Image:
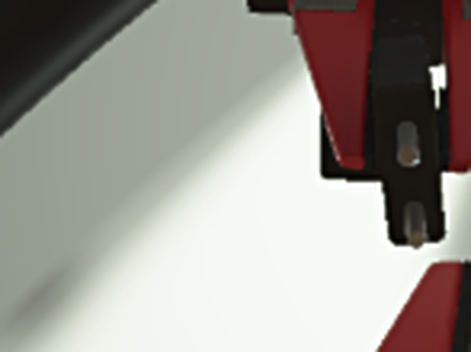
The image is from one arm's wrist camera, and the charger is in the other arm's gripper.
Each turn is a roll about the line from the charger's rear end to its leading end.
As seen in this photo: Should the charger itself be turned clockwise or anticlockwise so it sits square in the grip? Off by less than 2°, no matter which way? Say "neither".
clockwise

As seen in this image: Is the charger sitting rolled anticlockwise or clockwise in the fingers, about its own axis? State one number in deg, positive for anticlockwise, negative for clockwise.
8

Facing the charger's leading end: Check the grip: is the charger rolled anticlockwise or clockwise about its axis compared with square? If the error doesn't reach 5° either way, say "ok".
anticlockwise

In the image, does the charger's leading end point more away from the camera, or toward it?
toward
